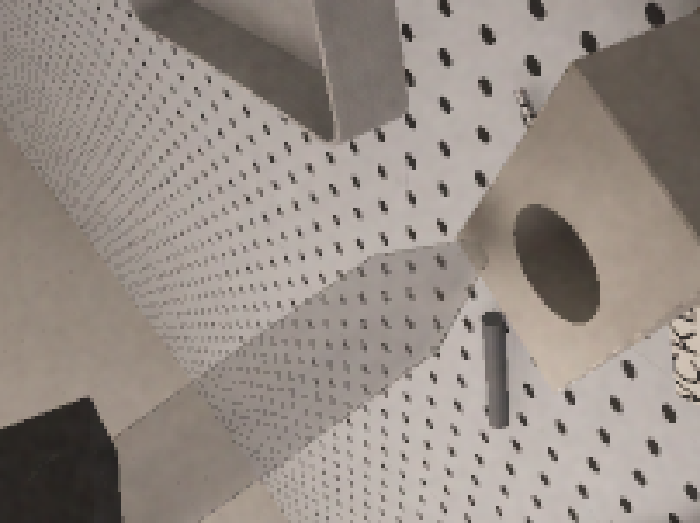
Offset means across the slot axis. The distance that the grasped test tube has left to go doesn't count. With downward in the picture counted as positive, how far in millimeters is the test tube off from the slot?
-8 mm
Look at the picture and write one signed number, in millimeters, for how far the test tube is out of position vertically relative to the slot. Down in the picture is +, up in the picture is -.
-8 mm
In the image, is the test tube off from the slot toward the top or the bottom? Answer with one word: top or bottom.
top
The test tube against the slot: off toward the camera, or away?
away
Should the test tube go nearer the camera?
Yes
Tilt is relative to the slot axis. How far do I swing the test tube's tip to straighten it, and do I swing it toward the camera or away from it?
4°, away from the camera
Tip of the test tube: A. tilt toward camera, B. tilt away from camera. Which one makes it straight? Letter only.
B
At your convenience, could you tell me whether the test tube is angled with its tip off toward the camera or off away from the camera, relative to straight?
Toward
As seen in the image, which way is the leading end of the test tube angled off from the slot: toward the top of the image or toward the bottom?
top
